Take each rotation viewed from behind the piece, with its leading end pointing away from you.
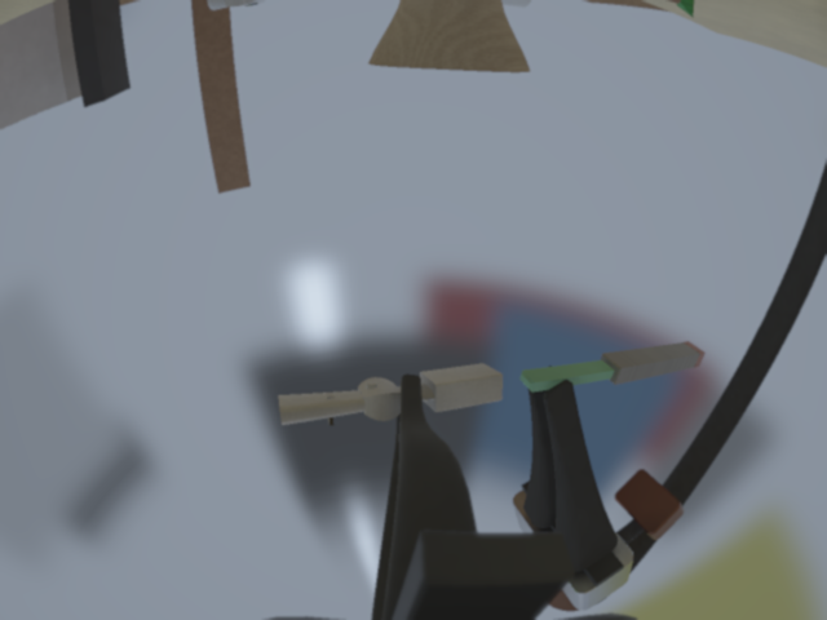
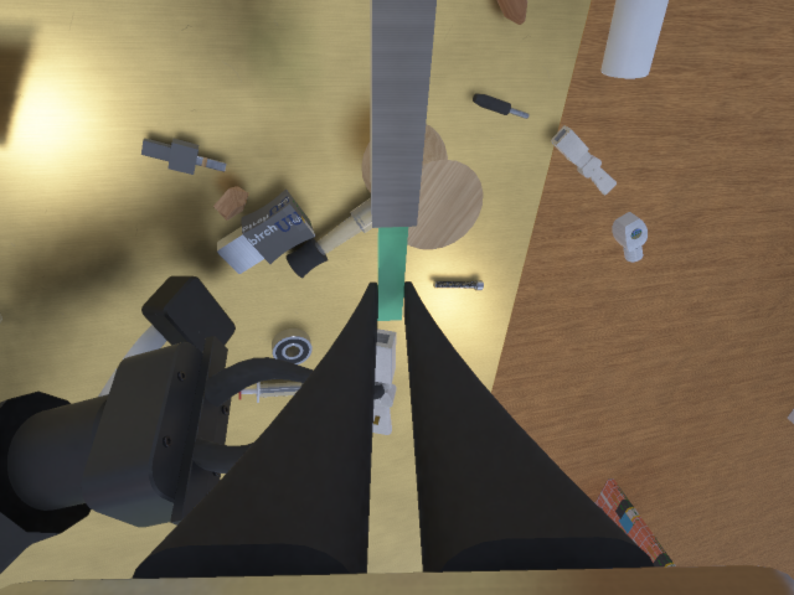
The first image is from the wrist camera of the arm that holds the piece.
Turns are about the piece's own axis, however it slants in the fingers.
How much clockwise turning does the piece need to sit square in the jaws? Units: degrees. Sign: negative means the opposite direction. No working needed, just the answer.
17
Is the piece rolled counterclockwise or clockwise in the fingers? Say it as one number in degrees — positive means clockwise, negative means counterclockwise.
-17
